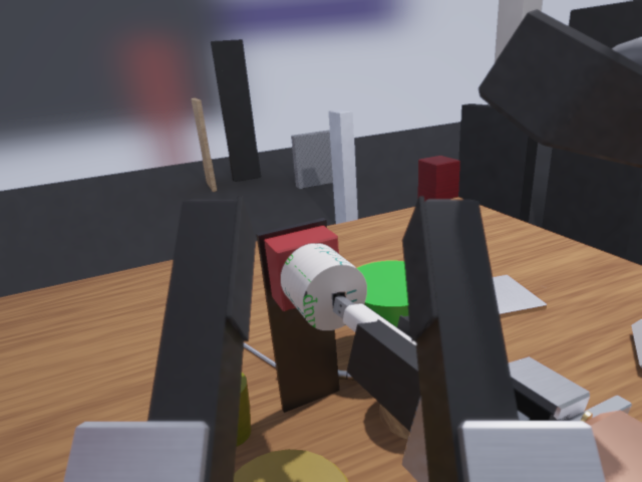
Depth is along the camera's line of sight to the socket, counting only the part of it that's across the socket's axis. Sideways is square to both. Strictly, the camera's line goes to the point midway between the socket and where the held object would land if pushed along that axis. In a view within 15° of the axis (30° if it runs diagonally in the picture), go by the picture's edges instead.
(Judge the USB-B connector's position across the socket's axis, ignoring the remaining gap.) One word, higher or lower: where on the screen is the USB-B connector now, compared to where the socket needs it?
lower

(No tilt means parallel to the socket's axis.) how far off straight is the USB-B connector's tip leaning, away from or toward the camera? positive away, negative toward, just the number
-6°

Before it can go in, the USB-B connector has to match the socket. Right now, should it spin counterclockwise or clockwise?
counterclockwise

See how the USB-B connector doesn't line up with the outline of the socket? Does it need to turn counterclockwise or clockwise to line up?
counterclockwise

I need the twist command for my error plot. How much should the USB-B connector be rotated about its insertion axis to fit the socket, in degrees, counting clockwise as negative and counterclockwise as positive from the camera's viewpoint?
16°

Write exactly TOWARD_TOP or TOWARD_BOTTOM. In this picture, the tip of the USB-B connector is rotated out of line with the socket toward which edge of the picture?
TOWARD_BOTTOM

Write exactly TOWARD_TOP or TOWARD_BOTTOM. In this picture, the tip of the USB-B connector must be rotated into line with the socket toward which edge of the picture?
TOWARD_TOP

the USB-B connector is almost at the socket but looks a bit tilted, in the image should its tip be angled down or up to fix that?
its tip should be angled up.
